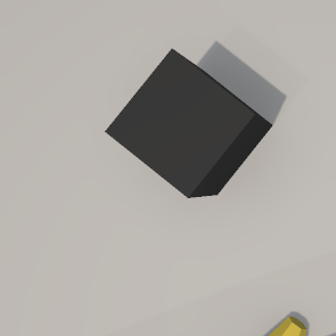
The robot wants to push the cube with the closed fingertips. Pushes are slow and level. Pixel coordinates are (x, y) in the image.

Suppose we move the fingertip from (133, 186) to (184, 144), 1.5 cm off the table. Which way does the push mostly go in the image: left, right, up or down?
right

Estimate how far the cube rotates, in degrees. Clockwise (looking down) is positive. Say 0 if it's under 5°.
0
